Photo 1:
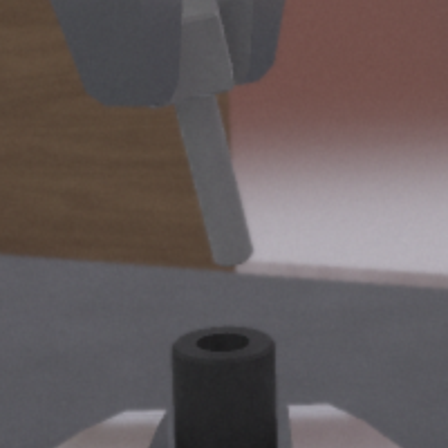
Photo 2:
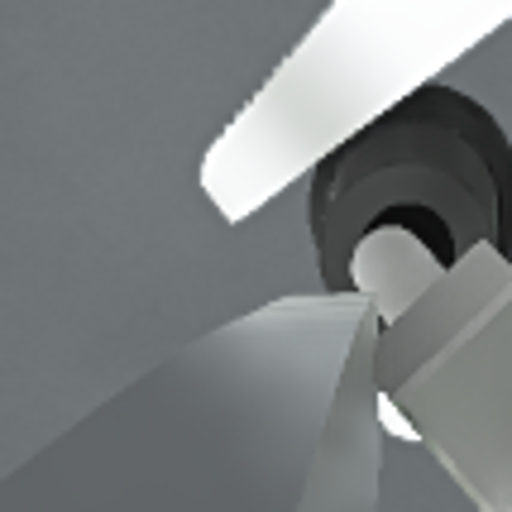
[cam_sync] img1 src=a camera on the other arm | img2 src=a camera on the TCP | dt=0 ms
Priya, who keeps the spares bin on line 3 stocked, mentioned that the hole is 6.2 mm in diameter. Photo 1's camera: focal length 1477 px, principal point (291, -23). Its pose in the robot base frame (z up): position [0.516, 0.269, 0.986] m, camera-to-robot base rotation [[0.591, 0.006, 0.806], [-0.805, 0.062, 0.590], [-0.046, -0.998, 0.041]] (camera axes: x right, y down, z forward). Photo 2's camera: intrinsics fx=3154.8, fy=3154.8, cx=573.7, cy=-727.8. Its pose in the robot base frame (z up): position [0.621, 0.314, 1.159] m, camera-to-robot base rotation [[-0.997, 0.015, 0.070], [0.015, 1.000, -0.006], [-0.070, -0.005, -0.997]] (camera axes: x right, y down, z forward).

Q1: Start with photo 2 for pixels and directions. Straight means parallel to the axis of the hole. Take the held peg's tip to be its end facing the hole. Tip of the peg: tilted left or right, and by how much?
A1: Left by 15°
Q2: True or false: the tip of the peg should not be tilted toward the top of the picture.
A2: True
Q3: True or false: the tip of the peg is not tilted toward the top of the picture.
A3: False
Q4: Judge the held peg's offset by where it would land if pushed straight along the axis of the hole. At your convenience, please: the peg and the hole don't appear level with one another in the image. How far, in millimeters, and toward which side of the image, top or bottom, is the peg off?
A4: Toward the top, 1 mm
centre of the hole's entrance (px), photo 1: (223, 342)
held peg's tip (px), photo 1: (234, 258)
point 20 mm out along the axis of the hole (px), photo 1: (218, 169)
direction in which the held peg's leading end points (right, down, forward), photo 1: [0.21, 0.94, 0.26]
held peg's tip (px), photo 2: (387, 262)
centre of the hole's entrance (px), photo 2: (407, 251)
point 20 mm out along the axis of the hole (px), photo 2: (398, 319)
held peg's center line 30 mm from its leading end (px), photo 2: (510, 403)
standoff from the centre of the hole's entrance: 10 mm
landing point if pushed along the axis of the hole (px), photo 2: (392, 232)
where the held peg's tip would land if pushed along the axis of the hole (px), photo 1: (237, 341)
